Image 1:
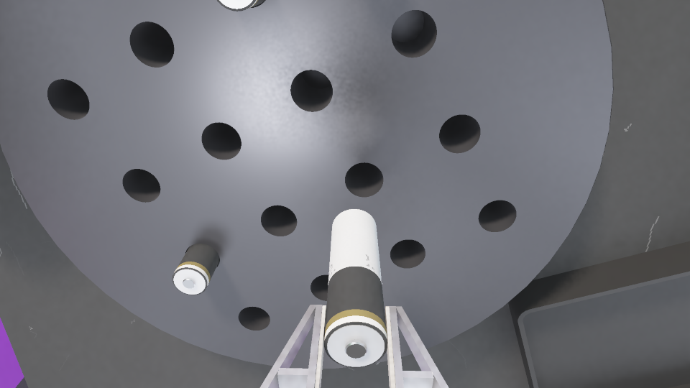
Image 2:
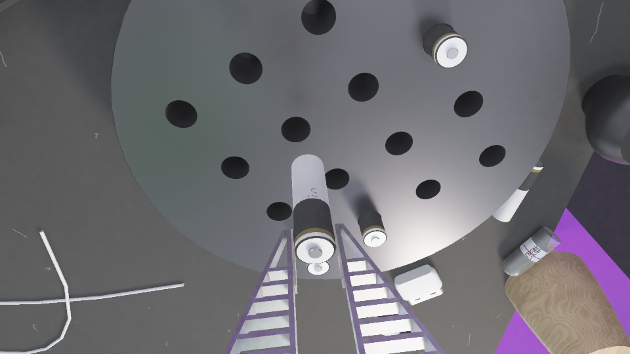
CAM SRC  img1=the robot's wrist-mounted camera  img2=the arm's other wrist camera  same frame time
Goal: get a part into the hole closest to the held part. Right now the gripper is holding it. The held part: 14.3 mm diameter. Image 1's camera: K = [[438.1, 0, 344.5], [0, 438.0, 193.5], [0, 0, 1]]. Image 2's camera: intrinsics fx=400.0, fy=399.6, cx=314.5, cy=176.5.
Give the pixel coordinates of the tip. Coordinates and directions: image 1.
(354, 227)

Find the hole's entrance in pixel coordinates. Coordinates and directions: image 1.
(364, 180)

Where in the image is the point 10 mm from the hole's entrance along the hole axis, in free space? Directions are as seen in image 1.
(364, 191)

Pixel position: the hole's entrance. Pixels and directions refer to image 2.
(295, 129)

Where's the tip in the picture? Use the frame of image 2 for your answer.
(307, 167)

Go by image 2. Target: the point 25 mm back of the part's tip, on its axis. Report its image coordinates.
(310, 203)

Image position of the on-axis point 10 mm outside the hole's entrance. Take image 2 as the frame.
(296, 140)

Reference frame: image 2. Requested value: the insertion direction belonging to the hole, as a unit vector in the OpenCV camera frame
[-0.09, -0.60, 0.79]

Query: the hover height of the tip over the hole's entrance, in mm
34.3

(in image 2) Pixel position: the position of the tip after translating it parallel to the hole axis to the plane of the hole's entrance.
(302, 128)

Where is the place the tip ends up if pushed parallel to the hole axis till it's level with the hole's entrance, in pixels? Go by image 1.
(355, 181)

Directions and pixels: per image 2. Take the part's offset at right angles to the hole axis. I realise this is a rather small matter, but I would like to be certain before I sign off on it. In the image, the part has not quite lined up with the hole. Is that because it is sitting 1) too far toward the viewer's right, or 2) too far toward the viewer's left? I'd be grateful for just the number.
1

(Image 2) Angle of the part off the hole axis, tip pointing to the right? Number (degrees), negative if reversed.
+1.1

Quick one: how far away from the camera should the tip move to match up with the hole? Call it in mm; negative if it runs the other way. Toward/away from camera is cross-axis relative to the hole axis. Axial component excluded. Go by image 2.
+0.4

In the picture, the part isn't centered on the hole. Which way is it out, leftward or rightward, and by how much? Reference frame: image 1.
Leftward, 3.5 mm
